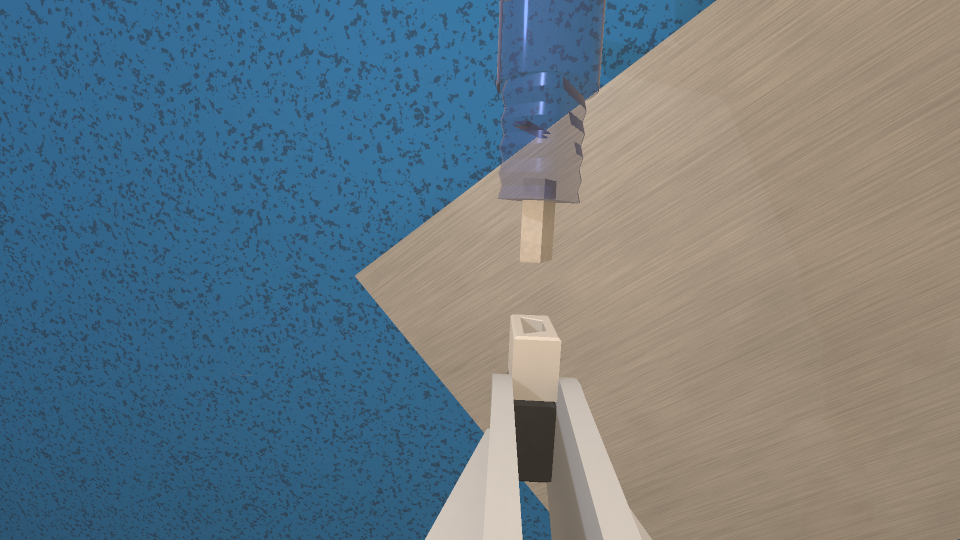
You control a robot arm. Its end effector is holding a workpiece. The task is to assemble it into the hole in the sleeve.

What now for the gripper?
Turn the workpiece 27.7° counterclockwise, as seen from its tail end. Shift the workpiece 0.27 cm farther from the camera. Then push it straight in.
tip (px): (537, 260)
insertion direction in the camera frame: [-0.03, 0.99, 0.16]
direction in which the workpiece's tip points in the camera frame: [-0.03, 0.99, 0.15]
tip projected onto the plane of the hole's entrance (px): (533, 329)
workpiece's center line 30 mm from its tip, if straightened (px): (550, 45)
